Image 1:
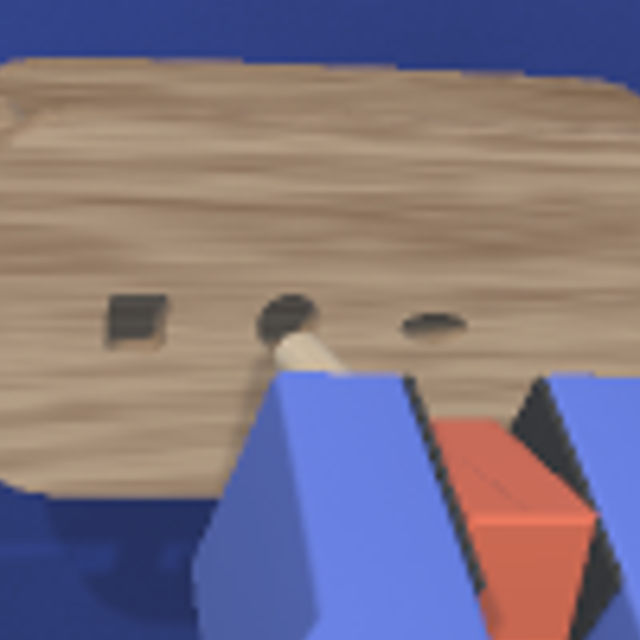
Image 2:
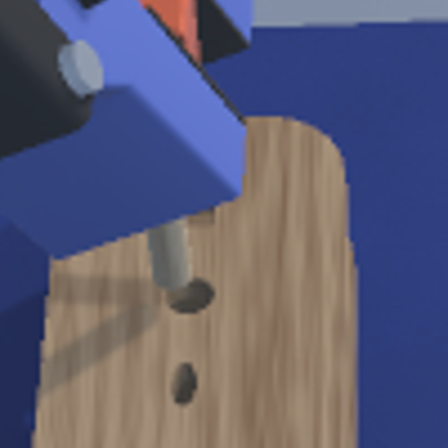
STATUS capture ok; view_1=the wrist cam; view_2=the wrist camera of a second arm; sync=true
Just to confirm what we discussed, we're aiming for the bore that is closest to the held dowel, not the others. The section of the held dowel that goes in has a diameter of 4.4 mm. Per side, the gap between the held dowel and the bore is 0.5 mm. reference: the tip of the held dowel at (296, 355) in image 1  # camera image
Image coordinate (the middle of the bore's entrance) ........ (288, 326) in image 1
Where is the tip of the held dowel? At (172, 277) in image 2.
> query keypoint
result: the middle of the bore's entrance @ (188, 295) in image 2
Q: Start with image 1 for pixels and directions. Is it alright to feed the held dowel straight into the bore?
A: No. Tilt the held dowel's back end 4° left and 3° down in the image, pivoting on its tip. Move the held dowel 1 mm up in the image. Then slide it straight in.

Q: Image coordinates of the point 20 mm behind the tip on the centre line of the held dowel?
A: (392, 451)

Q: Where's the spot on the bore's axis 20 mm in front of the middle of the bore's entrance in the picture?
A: (364, 430)

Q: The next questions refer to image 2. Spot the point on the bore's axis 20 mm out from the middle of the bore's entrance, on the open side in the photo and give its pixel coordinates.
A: (164, 164)

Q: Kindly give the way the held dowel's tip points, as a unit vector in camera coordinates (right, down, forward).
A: [-0.05, 0.56, 0.83]

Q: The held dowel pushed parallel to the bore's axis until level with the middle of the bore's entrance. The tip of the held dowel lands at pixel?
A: (176, 295)

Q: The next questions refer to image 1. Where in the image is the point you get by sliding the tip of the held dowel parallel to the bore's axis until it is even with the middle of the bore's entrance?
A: (286, 341)
